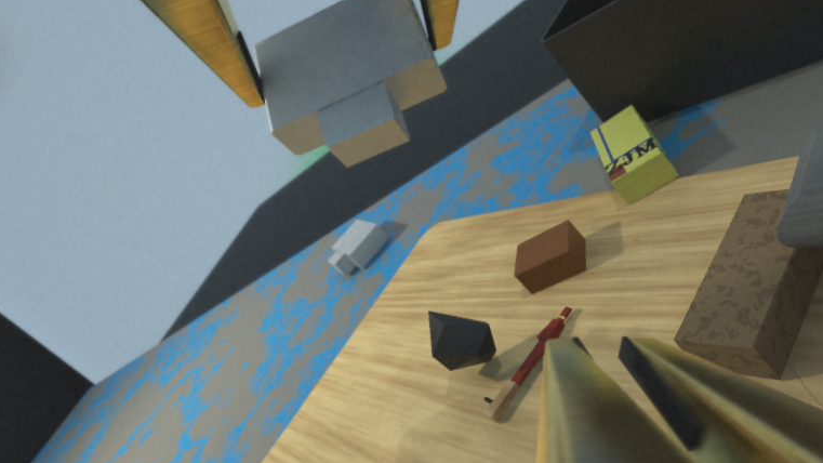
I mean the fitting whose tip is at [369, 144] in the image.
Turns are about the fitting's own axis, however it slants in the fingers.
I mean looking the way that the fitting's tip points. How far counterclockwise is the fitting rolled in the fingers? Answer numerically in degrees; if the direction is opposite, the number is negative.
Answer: -11.6

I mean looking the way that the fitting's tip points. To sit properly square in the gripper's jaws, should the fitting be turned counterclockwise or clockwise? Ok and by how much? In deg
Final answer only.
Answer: 11.6° counterclockwise

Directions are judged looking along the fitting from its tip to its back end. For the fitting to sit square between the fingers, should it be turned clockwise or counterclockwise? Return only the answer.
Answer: clockwise

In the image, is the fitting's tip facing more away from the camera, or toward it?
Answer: toward

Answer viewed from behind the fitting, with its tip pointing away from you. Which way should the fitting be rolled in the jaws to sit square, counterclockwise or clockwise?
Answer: counterclockwise
